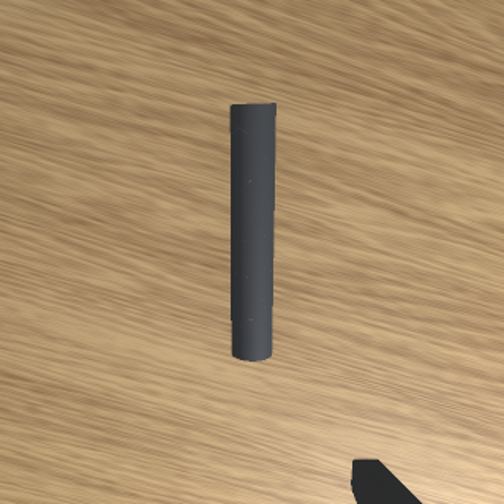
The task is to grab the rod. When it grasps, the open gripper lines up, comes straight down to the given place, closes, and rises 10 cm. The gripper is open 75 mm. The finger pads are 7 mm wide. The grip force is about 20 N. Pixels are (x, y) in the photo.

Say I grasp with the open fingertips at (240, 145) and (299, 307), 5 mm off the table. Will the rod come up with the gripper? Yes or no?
No
